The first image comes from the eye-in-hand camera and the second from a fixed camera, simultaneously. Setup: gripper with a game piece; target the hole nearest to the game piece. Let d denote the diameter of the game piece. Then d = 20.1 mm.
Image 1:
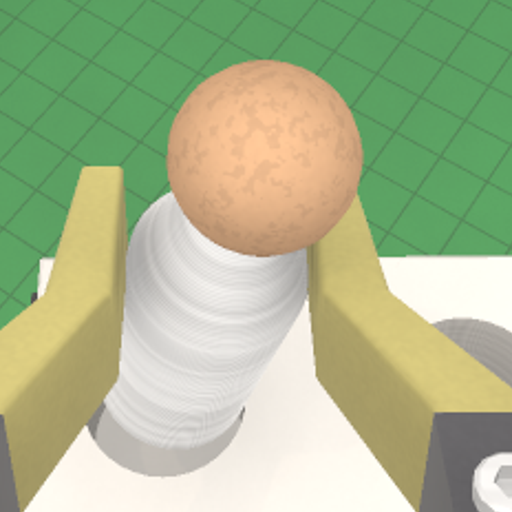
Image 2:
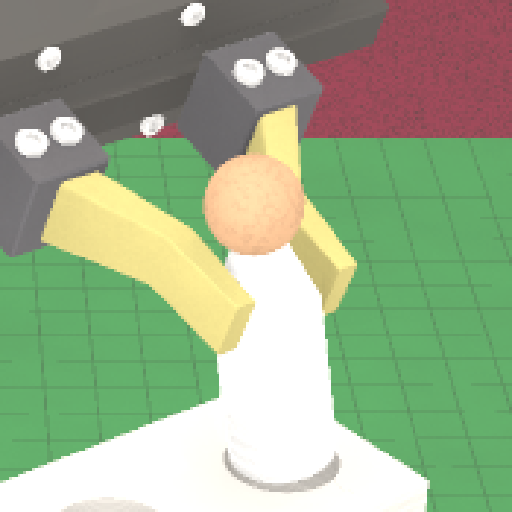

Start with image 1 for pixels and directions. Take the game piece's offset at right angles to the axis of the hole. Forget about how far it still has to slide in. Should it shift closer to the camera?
Yes
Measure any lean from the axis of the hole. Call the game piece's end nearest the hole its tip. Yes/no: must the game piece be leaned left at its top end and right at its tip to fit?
yes
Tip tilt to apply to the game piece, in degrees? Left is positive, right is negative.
-11°
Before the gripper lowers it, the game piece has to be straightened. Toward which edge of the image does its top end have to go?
Left
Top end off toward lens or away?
toward
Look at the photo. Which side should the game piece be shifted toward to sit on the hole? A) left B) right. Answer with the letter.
A
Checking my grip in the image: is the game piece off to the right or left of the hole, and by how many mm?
Right, 1.5 mm
